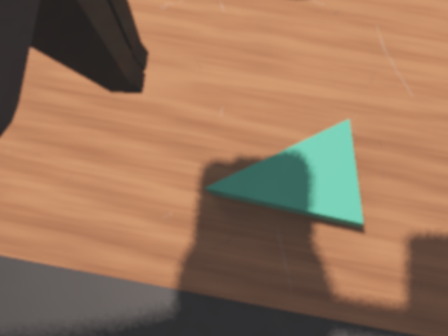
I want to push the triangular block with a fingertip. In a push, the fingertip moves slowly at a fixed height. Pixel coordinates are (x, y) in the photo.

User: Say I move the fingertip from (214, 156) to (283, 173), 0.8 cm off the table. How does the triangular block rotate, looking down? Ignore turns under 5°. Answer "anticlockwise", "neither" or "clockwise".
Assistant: anticlockwise
